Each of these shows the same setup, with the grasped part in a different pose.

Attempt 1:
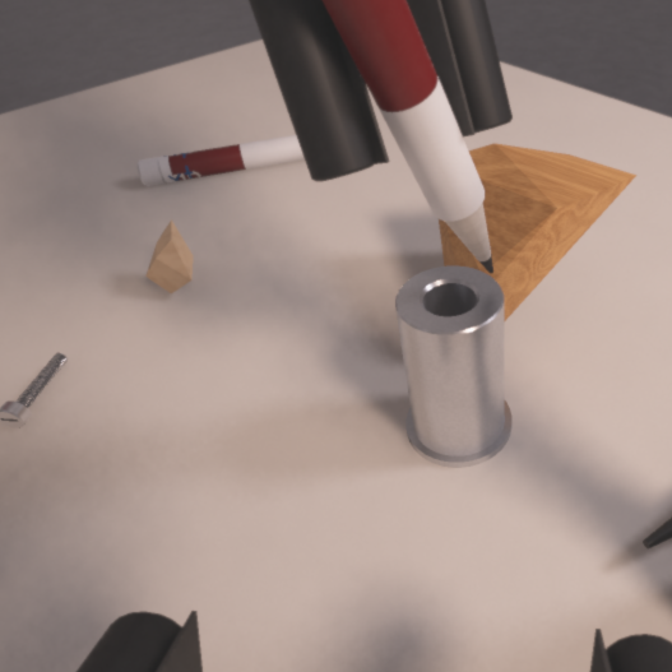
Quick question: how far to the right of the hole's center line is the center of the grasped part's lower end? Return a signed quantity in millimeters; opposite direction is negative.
+10.0

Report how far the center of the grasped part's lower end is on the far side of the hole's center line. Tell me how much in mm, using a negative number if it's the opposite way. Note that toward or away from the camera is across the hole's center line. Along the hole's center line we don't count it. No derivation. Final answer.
+4.3

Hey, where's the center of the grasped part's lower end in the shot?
[491, 271]

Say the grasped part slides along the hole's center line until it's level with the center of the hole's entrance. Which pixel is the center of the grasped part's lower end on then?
[491, 283]

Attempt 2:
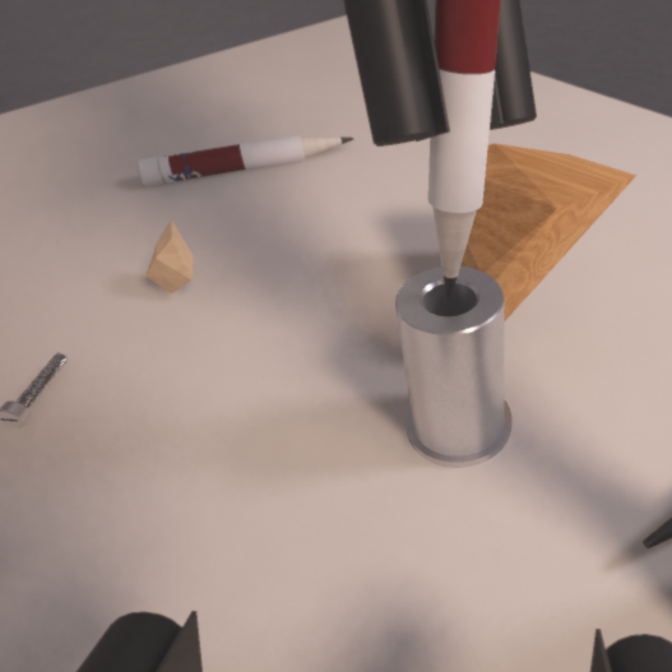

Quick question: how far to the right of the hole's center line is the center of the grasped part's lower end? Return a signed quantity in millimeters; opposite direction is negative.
-0.1

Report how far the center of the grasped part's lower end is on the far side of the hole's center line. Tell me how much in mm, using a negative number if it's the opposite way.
+0.1

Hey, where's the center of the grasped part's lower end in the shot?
[448, 296]

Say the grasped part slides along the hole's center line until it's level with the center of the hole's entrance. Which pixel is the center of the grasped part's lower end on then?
[449, 296]

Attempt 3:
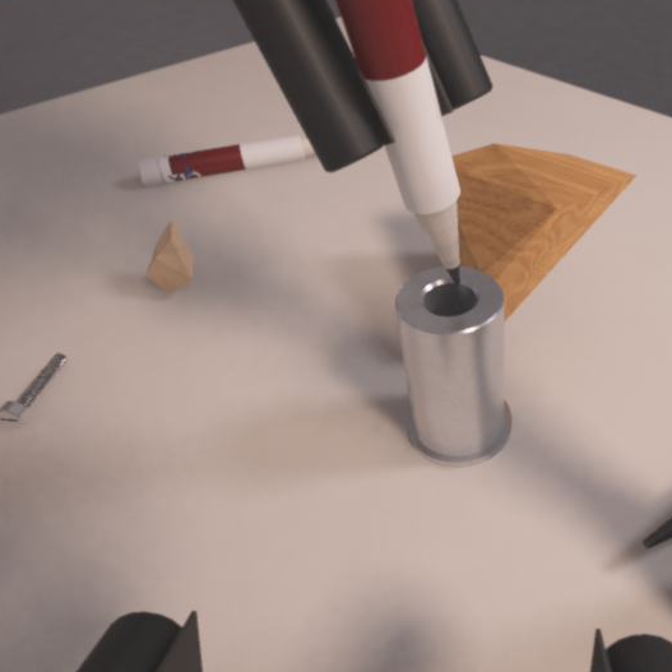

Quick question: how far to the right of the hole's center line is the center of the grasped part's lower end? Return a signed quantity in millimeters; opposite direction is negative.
+2.1

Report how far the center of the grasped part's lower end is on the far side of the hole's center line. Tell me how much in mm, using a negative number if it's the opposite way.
-1.8

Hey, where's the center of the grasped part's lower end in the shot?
[457, 283]

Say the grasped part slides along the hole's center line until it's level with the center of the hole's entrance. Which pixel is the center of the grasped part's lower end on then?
[458, 301]

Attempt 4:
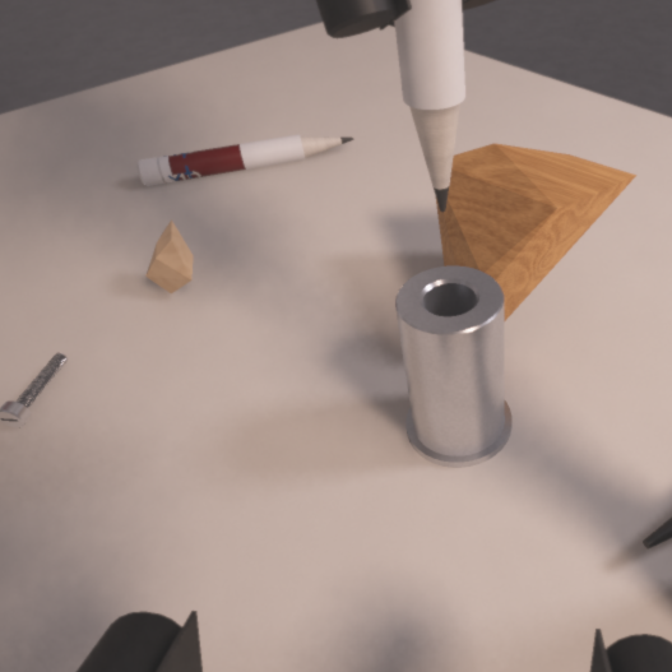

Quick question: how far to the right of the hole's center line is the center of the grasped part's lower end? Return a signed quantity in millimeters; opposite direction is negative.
0.0

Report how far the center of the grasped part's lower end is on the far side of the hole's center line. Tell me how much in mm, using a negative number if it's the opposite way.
0.0

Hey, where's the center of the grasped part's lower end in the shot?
[442, 210]

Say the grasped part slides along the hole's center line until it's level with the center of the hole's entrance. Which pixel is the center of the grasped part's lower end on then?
[449, 297]

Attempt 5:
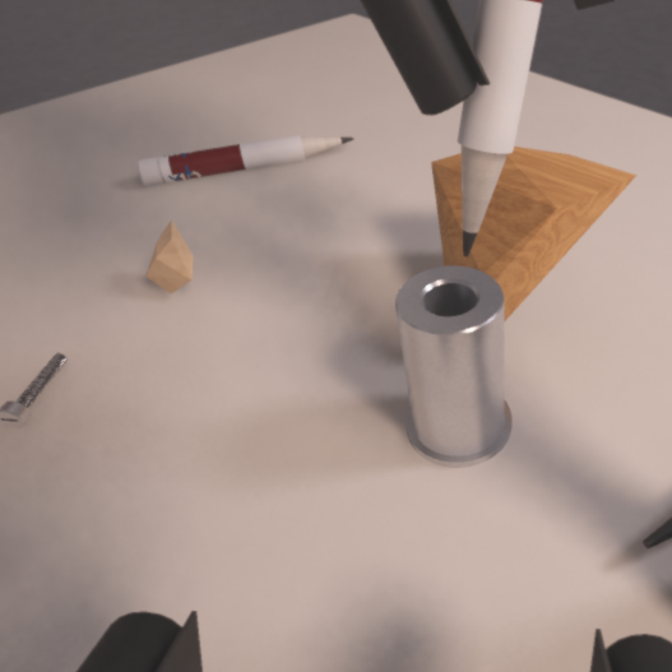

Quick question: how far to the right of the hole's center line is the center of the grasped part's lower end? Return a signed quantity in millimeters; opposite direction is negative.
+4.3

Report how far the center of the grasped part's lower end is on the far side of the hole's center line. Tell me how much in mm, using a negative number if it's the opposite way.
-0.5

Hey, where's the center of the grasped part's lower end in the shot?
[465, 255]

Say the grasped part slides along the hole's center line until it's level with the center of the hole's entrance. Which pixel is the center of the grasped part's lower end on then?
[468, 297]
